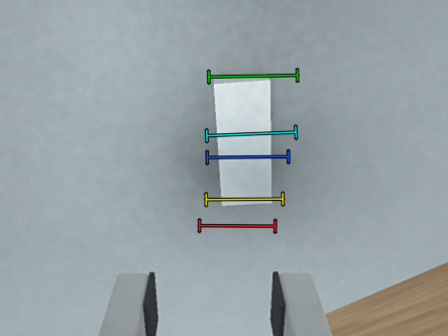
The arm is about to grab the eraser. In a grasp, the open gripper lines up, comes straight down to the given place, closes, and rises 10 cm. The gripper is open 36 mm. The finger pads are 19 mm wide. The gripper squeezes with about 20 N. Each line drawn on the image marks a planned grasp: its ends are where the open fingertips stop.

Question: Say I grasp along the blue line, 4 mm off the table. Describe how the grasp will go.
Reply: It's held firmly, and lifts cleanly.
